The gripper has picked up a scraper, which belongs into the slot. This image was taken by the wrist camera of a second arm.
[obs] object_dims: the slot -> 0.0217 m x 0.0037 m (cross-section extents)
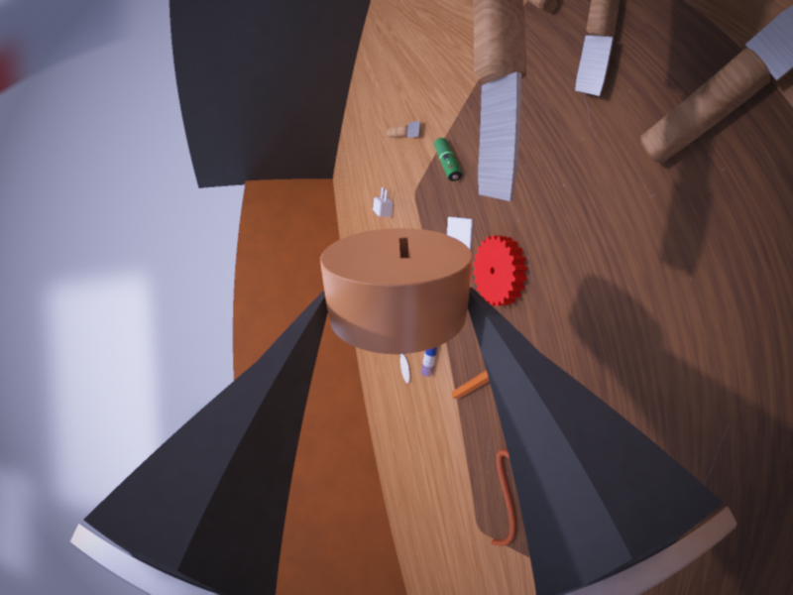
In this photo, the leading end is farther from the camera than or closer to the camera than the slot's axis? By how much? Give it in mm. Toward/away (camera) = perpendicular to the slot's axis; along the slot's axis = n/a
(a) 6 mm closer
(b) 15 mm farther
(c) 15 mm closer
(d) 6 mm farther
c
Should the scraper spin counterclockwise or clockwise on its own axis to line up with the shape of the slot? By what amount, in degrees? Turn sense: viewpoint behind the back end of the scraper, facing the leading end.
clockwise, 13°
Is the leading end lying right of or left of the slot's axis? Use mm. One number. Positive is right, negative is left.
29
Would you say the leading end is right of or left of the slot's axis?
right
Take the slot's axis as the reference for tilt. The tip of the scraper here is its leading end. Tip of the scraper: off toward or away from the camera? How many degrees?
Toward, 7°
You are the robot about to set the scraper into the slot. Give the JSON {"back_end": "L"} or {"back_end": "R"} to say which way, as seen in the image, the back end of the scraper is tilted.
{"back_end": "R"}
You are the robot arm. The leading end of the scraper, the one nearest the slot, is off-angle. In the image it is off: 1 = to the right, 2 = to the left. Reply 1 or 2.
2
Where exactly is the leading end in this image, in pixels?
[494, 197]
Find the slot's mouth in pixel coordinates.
[404, 247]
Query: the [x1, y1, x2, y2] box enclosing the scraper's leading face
[478, 194, 511, 201]
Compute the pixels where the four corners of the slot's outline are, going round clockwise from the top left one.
[398, 237], [408, 237], [410, 258], [400, 258]
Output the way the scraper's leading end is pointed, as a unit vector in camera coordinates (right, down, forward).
[-0.03, 0.92, 0.39]
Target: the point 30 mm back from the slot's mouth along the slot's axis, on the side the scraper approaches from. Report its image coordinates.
[402, 165]
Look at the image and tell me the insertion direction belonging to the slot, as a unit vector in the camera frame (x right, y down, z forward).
[0.03, 0.87, 0.50]
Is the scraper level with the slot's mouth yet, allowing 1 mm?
no
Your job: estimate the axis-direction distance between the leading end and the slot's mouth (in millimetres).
23 mm
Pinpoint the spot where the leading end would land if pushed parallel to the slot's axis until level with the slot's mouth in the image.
[487, 267]
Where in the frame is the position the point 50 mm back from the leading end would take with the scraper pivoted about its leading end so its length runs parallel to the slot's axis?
[496, 32]
